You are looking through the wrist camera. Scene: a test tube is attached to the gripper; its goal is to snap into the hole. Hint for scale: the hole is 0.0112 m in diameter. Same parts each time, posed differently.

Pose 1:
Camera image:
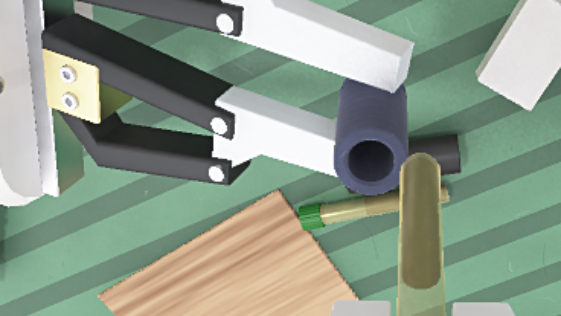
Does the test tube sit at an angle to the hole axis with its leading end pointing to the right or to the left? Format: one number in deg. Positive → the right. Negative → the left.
1
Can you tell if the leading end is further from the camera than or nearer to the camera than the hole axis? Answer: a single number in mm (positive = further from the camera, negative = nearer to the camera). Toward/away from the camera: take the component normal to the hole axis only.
-9
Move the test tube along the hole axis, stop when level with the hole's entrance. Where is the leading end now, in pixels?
(418, 126)
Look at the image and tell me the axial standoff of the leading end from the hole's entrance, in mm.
18

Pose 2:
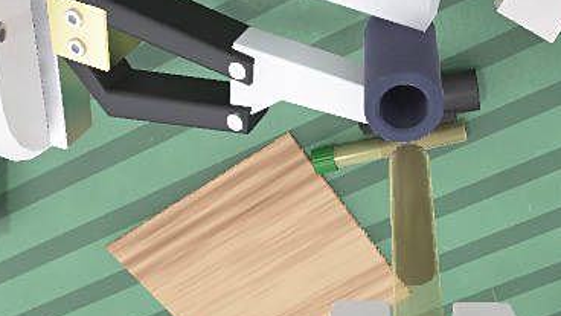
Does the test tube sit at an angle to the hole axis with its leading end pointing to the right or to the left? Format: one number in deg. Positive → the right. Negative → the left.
0
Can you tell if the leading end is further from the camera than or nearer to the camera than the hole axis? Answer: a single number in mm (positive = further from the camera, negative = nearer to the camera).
1
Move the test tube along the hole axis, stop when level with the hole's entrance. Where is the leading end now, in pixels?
(406, 114)
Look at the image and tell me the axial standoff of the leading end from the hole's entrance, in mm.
17

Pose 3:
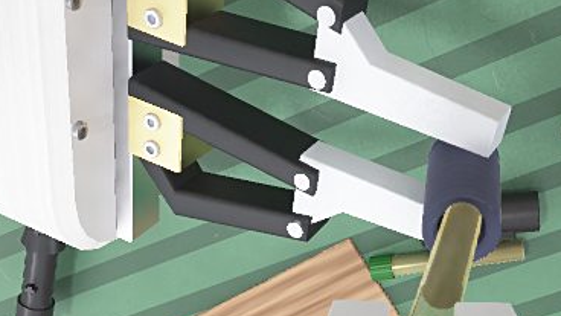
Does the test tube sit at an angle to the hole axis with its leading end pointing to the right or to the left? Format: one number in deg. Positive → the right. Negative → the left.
6
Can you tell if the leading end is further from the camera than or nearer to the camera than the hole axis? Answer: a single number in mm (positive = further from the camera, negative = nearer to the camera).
-4
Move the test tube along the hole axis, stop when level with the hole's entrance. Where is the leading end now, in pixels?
(463, 216)
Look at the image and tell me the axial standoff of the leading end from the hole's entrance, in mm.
1

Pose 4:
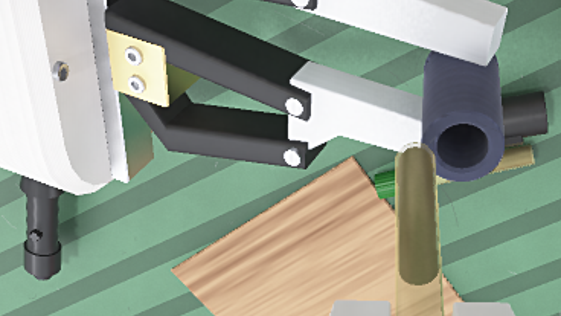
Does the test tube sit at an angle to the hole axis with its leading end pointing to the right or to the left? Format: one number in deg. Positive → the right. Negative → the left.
-2
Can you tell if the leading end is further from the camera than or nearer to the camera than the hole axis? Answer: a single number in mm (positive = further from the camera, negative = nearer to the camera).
-1
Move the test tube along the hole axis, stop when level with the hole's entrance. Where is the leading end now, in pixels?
(415, 145)
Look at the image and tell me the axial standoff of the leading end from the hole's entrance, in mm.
5

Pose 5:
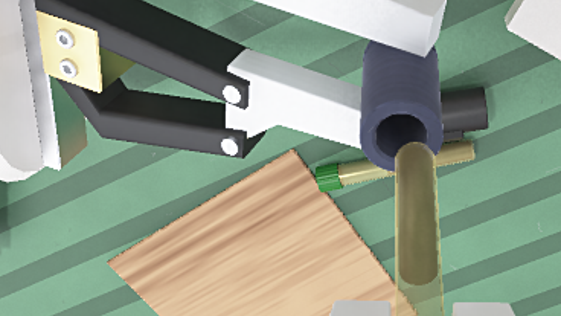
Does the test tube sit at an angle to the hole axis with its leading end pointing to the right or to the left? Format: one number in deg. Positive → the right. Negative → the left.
0
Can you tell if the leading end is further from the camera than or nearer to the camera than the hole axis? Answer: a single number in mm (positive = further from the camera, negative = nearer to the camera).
1
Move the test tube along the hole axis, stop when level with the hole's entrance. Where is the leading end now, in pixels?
(414, 143)
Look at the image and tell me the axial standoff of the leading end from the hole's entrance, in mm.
5

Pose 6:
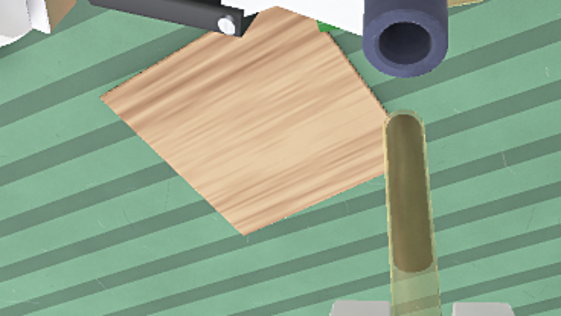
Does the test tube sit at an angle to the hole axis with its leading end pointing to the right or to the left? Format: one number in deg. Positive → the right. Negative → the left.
-4
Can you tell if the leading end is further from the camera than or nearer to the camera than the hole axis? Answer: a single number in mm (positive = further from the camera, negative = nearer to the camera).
5
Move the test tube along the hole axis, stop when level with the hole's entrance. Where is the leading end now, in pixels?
(404, 64)
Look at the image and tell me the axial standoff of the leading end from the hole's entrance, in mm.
17

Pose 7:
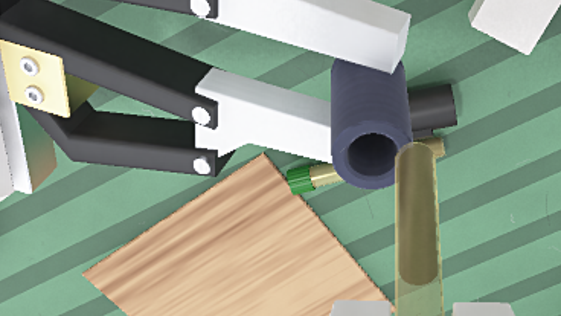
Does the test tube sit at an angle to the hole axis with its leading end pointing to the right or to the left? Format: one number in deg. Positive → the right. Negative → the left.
3
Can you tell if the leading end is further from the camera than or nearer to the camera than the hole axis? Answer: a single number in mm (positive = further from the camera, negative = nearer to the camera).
-2
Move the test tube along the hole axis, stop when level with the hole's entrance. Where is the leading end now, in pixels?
(413, 146)
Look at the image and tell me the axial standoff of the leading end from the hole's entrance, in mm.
4

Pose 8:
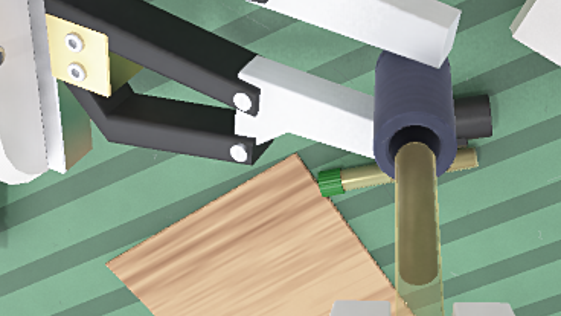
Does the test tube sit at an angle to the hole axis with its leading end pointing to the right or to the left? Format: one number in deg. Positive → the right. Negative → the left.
0
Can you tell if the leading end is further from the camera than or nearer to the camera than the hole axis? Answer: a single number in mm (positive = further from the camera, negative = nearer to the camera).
0
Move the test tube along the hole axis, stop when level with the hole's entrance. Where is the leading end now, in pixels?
(415, 149)
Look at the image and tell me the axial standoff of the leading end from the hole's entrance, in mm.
3
